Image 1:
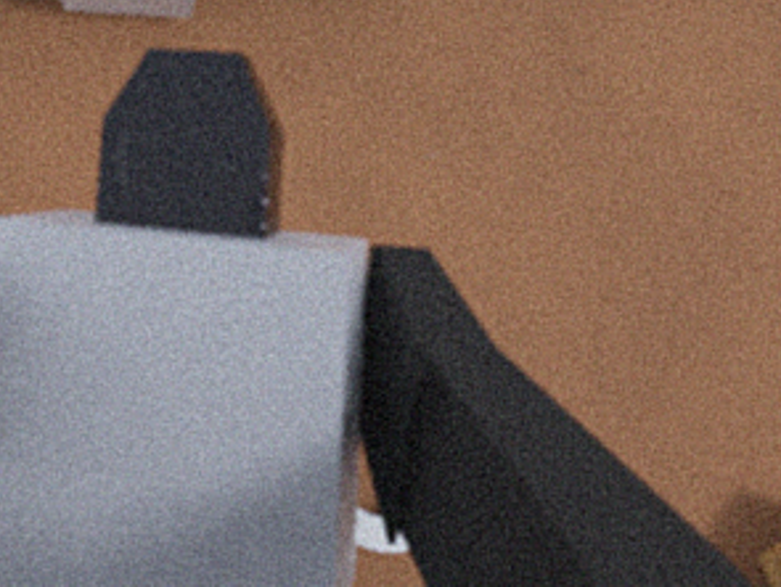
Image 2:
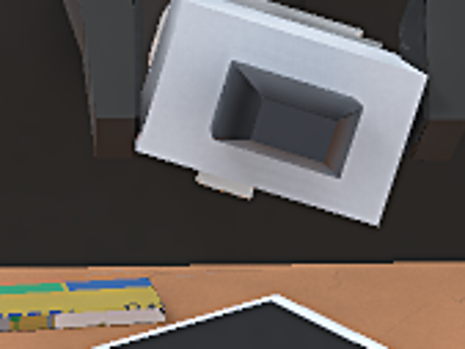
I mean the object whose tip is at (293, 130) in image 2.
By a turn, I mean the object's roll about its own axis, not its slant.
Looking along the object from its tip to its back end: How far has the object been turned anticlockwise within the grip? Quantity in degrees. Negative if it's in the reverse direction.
-17
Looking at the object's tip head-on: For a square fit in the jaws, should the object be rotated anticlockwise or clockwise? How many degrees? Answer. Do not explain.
17° anticlockwise
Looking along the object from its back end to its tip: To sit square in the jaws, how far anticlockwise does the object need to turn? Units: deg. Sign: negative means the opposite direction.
-17
